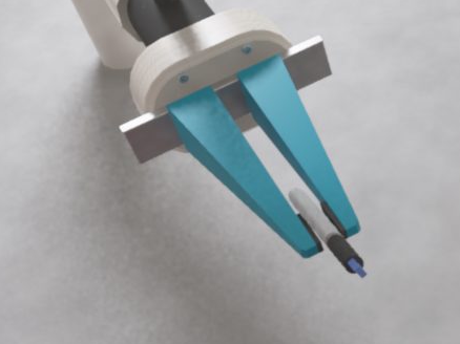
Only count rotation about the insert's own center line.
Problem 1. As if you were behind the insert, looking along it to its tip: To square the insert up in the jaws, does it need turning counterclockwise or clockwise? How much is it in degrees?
counterclockwise, 17°
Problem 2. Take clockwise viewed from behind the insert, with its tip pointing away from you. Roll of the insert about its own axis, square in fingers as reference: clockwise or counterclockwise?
clockwise
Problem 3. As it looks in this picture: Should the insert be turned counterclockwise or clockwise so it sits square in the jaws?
clockwise
